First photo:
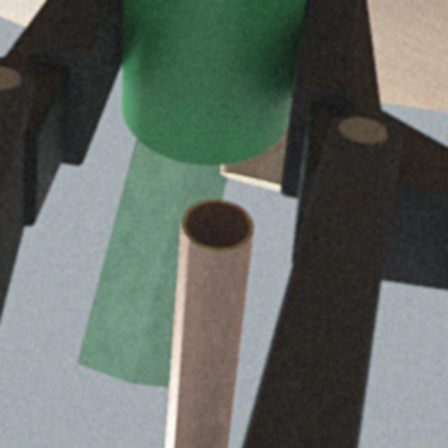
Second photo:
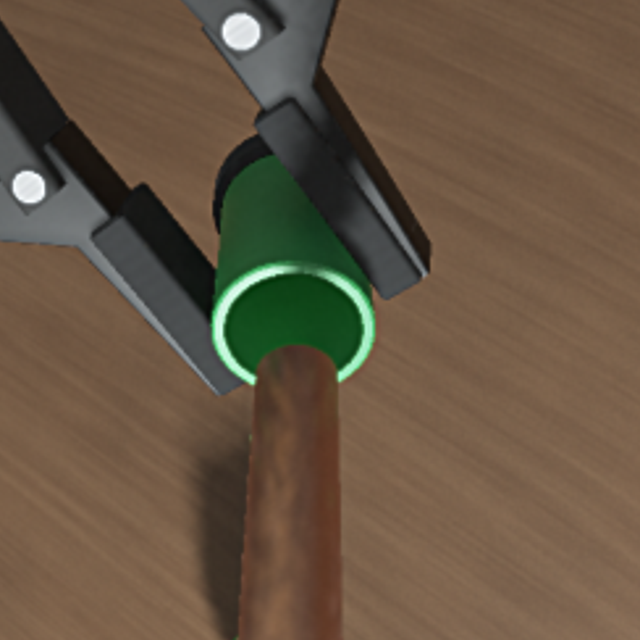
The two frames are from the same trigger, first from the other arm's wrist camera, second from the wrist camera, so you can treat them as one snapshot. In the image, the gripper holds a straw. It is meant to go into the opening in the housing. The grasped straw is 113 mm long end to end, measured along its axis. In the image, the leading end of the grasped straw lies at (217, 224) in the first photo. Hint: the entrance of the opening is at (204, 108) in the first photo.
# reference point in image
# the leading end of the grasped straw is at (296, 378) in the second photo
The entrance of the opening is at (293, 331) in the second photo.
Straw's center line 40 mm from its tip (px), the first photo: (200, 409)
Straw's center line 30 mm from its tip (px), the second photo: (292, 557)
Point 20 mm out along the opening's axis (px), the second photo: (294, 429)
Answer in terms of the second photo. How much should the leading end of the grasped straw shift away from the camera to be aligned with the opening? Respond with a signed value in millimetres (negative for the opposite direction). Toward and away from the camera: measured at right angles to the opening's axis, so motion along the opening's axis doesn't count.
5.2
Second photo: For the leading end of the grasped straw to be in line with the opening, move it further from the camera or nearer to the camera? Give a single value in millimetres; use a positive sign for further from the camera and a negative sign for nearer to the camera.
5.2
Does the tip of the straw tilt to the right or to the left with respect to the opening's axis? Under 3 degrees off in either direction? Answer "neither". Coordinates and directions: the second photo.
neither
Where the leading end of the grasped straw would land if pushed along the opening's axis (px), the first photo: (226, 133)
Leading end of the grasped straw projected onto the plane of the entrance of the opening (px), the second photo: (296, 298)
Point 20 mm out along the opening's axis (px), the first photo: (196, 214)
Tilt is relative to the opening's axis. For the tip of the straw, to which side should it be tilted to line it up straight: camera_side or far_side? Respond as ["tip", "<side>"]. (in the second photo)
["tip", "camera_side"]
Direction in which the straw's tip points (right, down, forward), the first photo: [0.05, -0.80, -0.60]
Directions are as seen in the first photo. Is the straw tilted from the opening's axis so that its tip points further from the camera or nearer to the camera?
Further
